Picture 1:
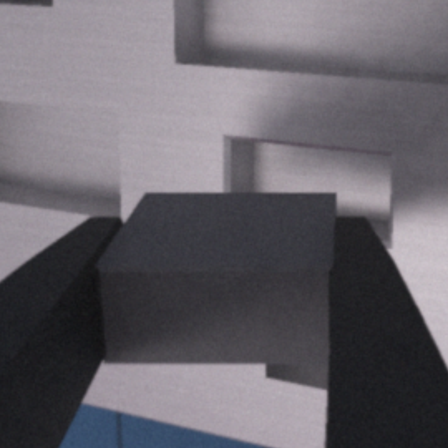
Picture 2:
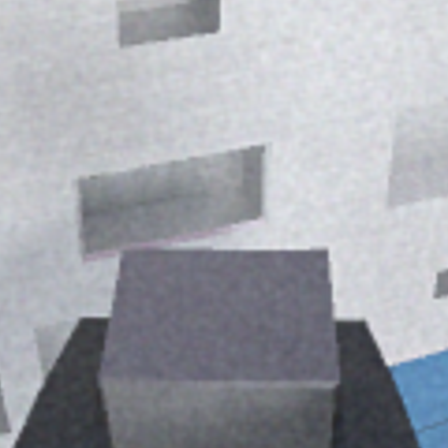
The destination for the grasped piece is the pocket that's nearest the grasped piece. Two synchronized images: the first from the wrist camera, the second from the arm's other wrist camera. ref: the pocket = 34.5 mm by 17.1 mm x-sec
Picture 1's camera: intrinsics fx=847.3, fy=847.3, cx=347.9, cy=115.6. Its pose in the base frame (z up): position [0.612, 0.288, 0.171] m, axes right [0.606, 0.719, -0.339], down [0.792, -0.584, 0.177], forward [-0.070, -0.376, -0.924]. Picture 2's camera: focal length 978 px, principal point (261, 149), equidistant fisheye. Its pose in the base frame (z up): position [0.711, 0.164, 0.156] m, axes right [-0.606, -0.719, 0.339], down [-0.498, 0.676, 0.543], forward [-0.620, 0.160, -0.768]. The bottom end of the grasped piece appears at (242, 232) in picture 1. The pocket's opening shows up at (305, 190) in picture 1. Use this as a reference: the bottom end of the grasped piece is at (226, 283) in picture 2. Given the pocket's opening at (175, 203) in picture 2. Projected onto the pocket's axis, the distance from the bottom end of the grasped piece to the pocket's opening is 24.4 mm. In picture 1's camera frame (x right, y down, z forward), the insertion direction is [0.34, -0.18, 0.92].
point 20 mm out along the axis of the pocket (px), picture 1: (262, 219)
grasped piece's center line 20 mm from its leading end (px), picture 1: (226, 283)
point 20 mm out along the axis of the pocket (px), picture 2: (208, 274)
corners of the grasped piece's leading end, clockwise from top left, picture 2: (127, 249), (323, 249), (320, 315), (134, 314)
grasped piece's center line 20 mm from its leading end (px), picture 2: (222, 369)
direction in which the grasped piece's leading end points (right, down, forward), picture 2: [0.00, -0.52, 0.85]
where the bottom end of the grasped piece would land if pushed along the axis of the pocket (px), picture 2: (184, 196)
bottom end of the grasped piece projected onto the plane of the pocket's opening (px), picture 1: (298, 195)
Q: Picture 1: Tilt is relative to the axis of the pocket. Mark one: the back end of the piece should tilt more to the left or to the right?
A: left
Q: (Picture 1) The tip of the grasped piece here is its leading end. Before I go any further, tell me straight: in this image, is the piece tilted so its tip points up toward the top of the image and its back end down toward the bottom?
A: Yes
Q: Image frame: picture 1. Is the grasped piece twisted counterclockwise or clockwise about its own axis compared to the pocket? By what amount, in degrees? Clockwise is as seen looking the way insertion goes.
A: 1° counterclockwise
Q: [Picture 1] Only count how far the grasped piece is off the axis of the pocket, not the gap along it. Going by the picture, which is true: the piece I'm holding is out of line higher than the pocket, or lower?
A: lower
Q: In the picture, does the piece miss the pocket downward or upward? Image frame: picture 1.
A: It misses downward in the picture.
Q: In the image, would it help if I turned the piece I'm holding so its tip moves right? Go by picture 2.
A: No
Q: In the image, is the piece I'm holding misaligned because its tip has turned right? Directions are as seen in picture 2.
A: Yes
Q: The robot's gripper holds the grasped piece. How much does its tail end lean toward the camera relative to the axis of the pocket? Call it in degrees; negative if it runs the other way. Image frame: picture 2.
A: 10
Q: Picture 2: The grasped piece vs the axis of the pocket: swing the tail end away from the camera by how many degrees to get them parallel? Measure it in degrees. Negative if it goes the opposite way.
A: 10
